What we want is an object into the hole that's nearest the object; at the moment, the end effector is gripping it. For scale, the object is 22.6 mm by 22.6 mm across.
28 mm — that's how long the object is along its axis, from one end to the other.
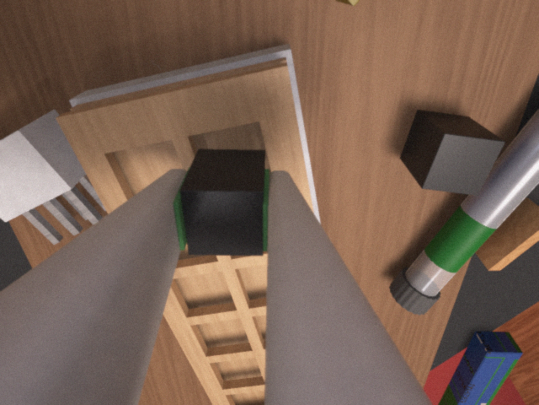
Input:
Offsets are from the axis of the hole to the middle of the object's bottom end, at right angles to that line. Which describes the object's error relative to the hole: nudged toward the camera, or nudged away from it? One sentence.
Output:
It's nudged away from the camera.

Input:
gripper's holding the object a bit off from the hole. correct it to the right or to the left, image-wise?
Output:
to the left

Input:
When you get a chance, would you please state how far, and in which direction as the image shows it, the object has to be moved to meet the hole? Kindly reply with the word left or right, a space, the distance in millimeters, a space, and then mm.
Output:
left 1.4 mm

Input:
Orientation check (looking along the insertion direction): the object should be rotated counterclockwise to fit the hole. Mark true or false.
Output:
True

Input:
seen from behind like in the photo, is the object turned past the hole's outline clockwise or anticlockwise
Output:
clockwise

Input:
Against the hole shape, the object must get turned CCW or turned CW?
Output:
CCW
